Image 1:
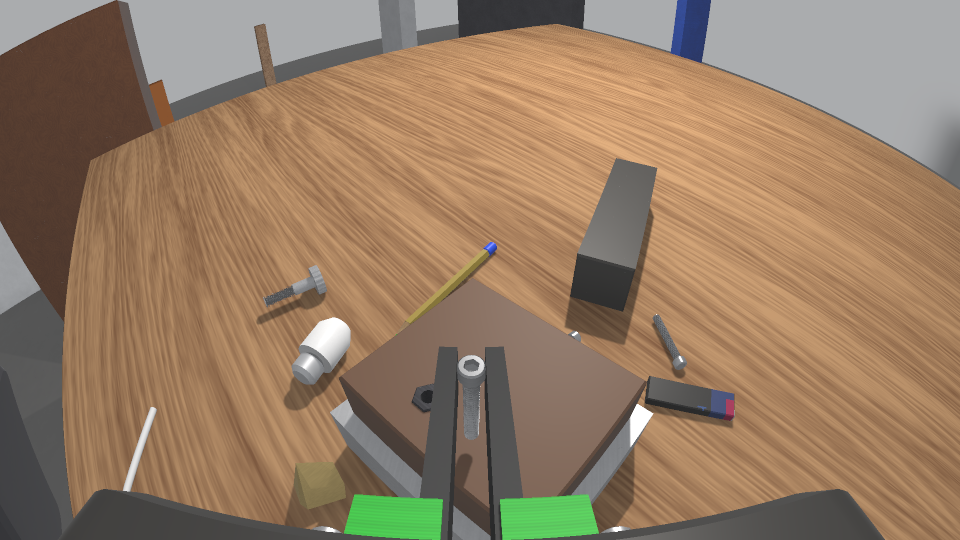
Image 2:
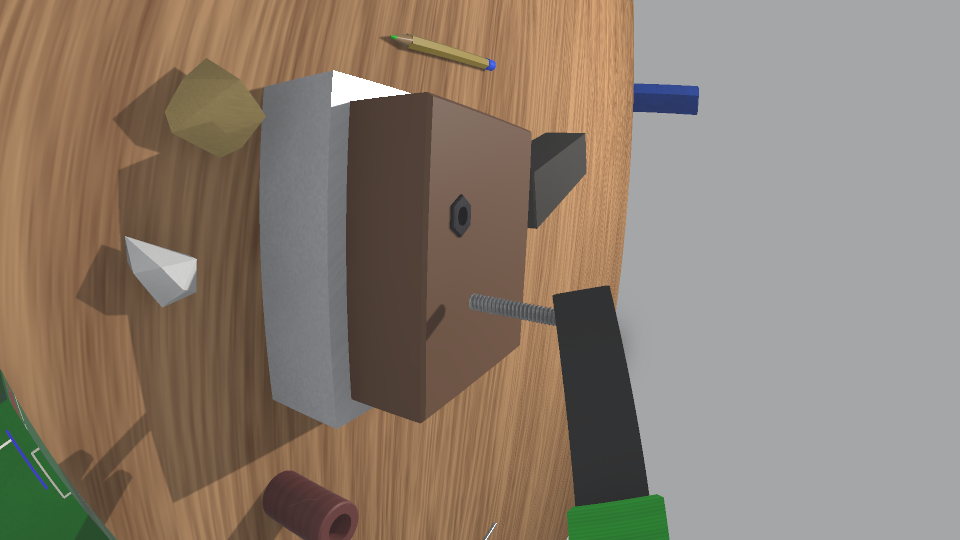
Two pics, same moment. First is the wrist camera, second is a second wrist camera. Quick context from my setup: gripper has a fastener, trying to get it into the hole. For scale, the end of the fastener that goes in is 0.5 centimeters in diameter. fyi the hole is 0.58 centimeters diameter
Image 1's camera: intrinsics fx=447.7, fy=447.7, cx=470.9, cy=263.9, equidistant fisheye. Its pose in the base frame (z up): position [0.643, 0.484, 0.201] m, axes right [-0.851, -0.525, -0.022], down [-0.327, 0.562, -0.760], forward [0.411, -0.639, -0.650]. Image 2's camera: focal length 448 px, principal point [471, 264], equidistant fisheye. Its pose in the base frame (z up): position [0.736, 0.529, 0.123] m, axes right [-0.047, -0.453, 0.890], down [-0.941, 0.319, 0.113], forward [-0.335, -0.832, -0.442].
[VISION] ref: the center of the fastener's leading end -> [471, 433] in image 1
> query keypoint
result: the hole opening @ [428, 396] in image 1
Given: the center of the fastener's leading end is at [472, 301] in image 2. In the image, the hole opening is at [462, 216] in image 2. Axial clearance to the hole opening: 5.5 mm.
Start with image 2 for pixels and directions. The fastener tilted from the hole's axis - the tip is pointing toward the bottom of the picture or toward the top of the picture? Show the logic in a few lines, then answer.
Tip at [472, 301]
20 mm back along its center line: [537, 313]
If it were straight, that would be at [537, 312]
The difference has a component of 1.9 px toward the bottom of the picture
At about 3.65 px/mm, that's 1.9 / 3.65 = 0.5 mm
Its back end leans asin(0.5 / 20) = 1° that way, so its tip points toward the top of the picture
=> up

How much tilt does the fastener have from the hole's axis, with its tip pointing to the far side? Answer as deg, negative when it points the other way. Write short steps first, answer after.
If it were straight, the fastener would be seen about 65° from end-on
It's seen about 65° from end-on
Its back end leans 65 - 65 = 0°
=> 0

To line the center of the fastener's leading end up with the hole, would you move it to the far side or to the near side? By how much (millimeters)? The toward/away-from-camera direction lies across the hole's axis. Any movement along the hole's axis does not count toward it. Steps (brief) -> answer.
Image 2: tip at [472, 301], hole at [462, 216]
Image 1: tip at [471, 433], hole at [428, 396]
Let g be the gap along the axis, d the offset away from image 2's camera, and s the offset downward in image 2
s ≈ 24.3 mm
In image 2 it looks 4.4 mm out along the axis: 0.88 g + 0.47 d - 0.05 s = 4.4
In image 1 it looks 11.7 mm across the axis (right is positive): 0.91 d + 0.43 s = 11.7
Solving: g = 5.6 mm, d = 1.4 mm
=> near side, 1.4 mm
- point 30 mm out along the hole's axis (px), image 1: [419, 345]
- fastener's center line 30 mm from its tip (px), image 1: [471, 385]
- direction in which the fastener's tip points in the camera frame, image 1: [0.00, 0.75, 0.66]
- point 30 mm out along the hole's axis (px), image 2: [562, 224]
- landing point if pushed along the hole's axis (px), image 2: [455, 298]
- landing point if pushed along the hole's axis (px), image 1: [471, 441]
